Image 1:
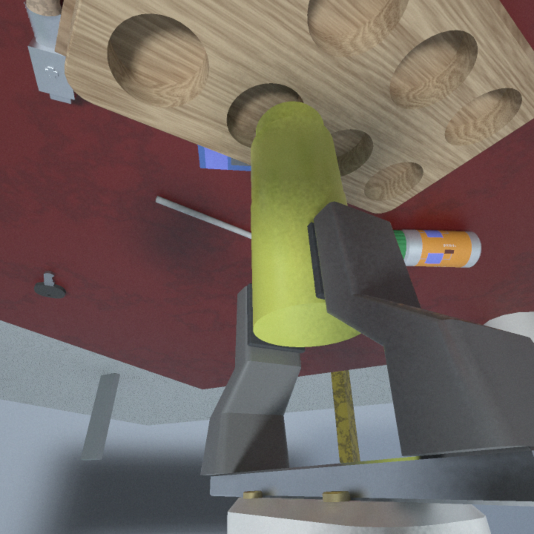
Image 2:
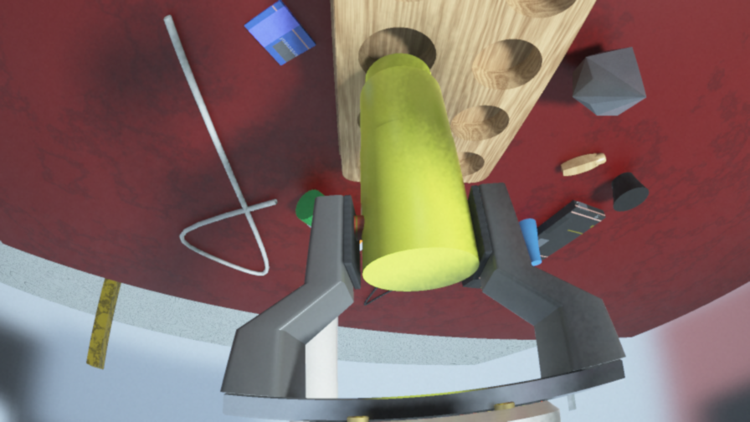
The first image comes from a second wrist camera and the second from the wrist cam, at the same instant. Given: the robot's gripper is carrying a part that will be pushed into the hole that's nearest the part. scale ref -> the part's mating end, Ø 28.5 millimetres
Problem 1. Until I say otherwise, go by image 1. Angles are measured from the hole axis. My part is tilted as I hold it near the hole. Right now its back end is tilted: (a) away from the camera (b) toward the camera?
b
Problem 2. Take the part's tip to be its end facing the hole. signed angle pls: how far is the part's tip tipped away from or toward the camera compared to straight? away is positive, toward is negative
+7°
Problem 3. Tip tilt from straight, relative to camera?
7° away from the camera.
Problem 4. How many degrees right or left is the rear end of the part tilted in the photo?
5° left.
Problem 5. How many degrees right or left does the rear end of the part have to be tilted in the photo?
5° right.
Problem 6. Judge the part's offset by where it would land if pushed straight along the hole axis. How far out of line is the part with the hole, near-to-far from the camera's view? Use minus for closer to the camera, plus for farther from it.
+7.3 mm
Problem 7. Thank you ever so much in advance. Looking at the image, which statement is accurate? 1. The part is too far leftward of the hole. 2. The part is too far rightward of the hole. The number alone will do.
2
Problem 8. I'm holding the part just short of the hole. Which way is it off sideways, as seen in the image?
Right.
